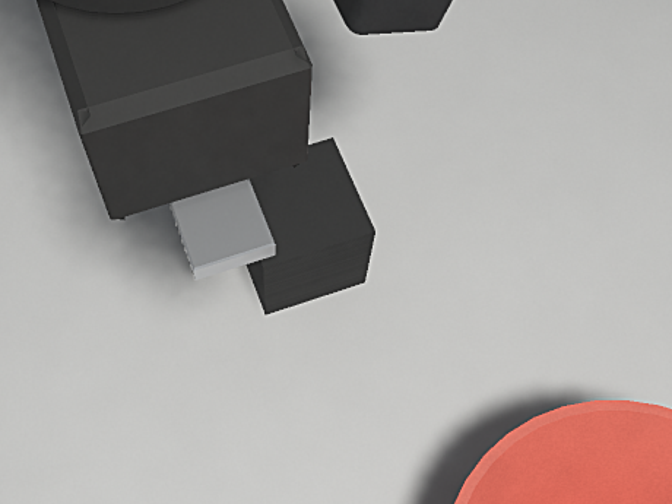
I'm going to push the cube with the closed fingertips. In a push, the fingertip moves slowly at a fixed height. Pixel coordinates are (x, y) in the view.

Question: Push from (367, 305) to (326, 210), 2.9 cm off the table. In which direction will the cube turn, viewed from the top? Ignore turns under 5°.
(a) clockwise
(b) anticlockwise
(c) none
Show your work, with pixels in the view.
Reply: In the view, it goes mostly up.
The center of mass is at (298, 228). Projected to the push's height, it's at (298, 218).
The push's line passes right of the center of mass.
Pushing up, right of the center of mass, turns it counterclockwise.
Answer: b
